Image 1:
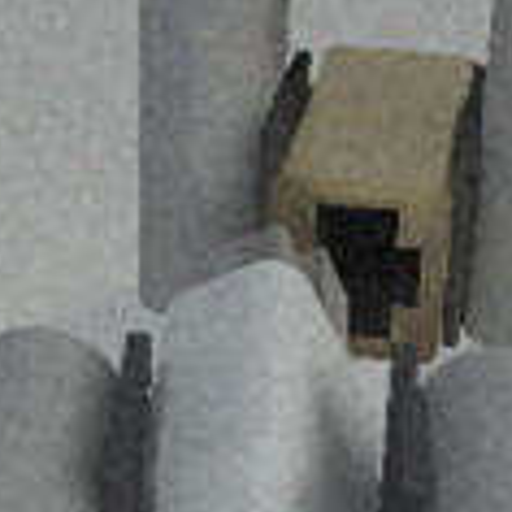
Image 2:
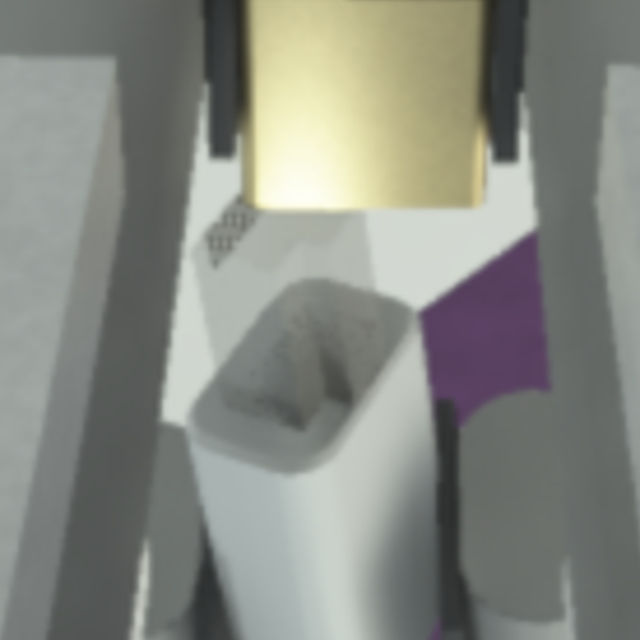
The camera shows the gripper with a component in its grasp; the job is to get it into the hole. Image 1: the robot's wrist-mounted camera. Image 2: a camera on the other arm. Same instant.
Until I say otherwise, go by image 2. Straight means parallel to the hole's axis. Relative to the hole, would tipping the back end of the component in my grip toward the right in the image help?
No

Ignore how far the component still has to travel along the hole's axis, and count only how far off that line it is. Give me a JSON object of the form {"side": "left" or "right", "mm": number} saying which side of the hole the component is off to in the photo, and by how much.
{"side": "left", "mm": 6.0}
